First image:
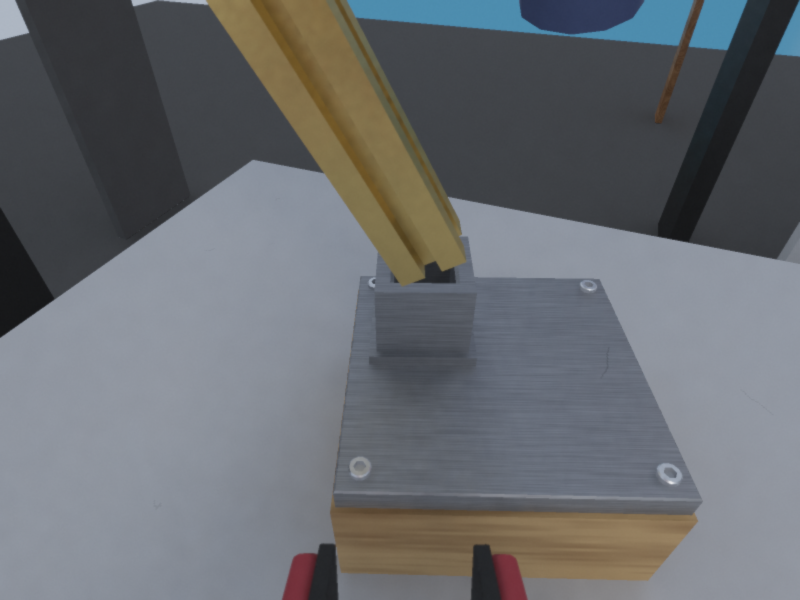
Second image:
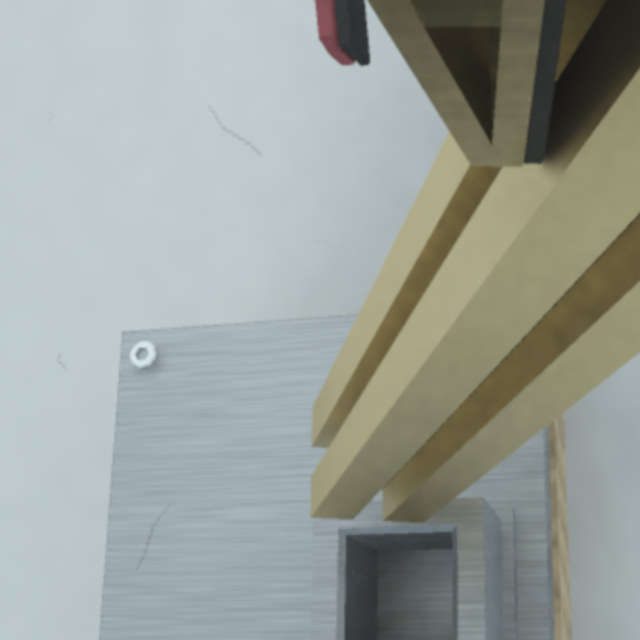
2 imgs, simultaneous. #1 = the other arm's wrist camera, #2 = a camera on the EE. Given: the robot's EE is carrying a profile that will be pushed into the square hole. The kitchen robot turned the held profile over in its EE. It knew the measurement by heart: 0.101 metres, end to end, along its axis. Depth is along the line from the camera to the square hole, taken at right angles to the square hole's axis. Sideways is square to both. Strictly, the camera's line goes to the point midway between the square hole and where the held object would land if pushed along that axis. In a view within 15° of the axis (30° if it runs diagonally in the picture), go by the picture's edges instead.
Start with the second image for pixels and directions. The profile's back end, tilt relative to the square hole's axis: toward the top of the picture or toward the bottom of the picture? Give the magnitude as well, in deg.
up, 17 deg

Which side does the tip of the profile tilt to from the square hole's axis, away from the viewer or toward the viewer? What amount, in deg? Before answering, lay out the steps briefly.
Tip at (368, 464)
50 mm back along its center line: (496, 304)
If it were straight, that would be at (210, 334)
The difference has a component of 197.6 px toward the viewer
At about 11.21 px/mm, that's 197.6 / 11.21 = 17.6 mm
Its back end leans asin(17.6 / 50) = 21° that way, so its tip points away from the viewer
So: away, 21 deg

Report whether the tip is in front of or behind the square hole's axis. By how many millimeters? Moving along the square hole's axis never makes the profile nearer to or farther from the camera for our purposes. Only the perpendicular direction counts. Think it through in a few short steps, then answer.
The second image: tip at (368, 464), square hole at (396, 587)
The first image: tip at (431, 252), square hole at (424, 262)
Let g be the gap along the axis, d the offset away from the second image's camera, and s the offset downward in the second image
s ≈ -12.2 mm
In the second image it looks 9.4 mm out along the axis: 0.24 g + 0.95 d + 0.18 s = 9.4
In the first image it looks 2.2 mm out along the axis: 0.81 g - 0.29 d + 0.51 s = 2.2
Solving: g = 13.5 mm, d = 8.8 mm
So: behind, 8.8 mm

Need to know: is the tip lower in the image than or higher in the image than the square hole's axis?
higher
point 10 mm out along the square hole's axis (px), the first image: (425, 230)
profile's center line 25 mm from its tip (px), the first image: (377, 161)
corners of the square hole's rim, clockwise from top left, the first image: (395, 245), (452, 245), (456, 281), (393, 280)
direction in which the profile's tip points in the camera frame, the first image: [0.46, 0.64, 0.62]
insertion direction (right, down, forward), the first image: [0.00, 0.76, 0.65]
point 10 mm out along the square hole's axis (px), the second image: (379, 580)
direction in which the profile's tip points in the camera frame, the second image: [-0.29, 0.28, 0.92]
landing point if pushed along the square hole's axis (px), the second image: (392, 484)
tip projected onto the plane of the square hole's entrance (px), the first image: (429, 299)

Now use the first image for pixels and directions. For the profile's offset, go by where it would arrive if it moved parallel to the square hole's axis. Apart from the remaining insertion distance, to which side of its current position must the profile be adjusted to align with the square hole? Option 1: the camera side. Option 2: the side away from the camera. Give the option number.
2

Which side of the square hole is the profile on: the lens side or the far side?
the lens side

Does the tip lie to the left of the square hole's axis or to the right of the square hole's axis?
right
